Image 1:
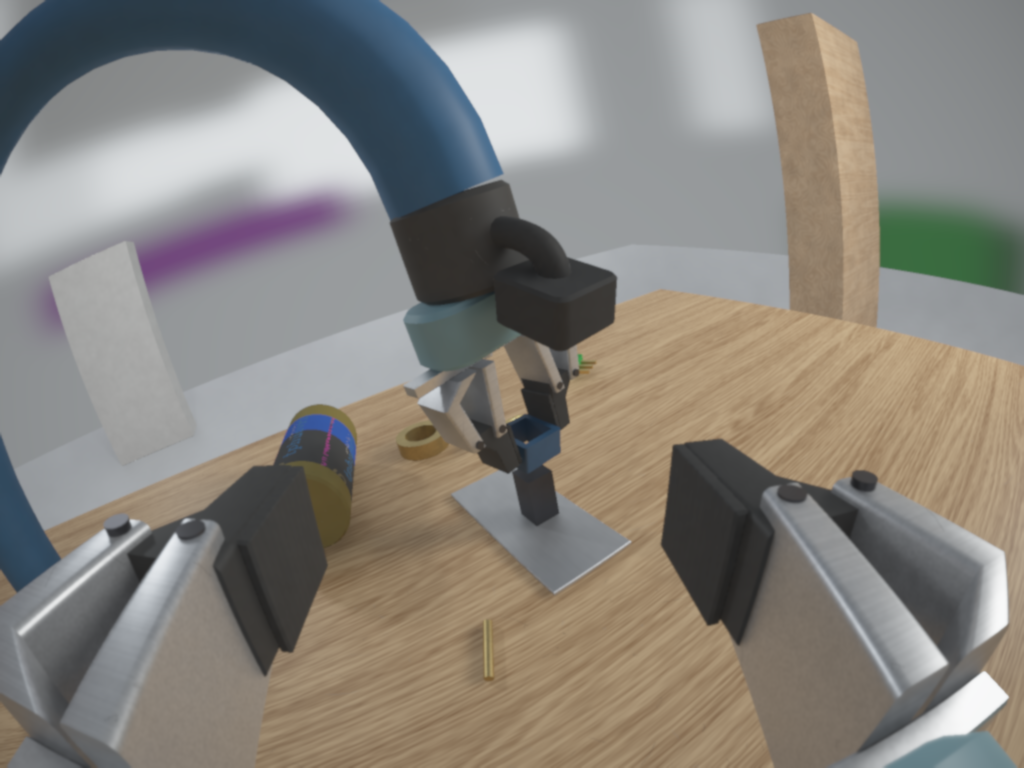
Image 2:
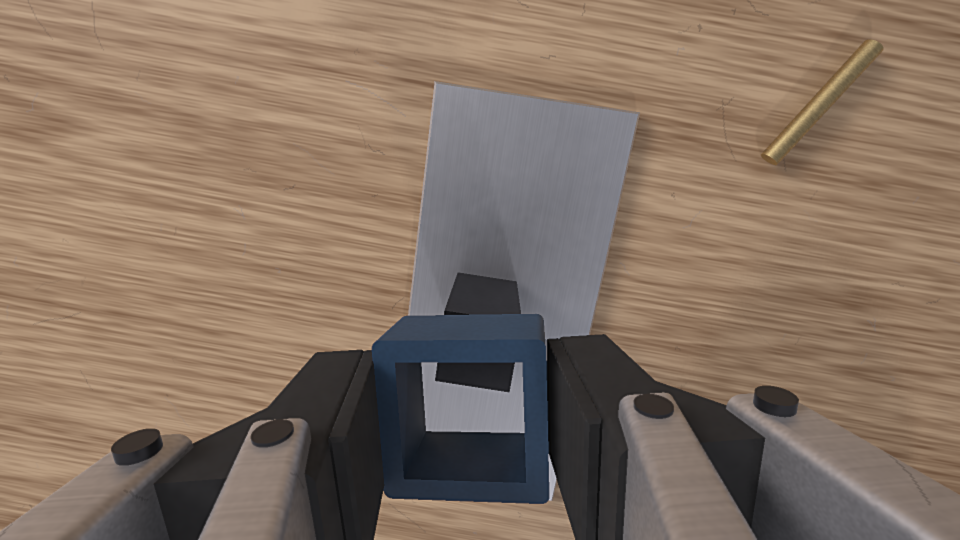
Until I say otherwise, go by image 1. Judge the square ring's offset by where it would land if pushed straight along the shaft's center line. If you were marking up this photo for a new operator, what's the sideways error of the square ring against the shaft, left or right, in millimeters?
Left, 0.7 mm
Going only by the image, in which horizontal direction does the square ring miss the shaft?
Leftward
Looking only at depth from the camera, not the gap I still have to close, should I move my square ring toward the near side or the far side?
Toward the near side.
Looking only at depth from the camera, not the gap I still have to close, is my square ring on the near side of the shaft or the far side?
It's on the far side.
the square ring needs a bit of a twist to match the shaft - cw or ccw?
cw
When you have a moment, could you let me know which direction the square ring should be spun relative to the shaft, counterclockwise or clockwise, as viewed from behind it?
Clockwise
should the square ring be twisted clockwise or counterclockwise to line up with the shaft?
clockwise
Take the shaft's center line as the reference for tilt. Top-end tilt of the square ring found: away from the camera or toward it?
The top end is tilted 2° toward the camera.
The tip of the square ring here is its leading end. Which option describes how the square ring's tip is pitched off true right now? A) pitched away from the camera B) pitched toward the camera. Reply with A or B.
A
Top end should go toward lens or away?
away
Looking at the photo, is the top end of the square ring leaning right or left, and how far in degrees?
Right, 7°
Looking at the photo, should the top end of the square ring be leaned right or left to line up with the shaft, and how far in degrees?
Left, 7°
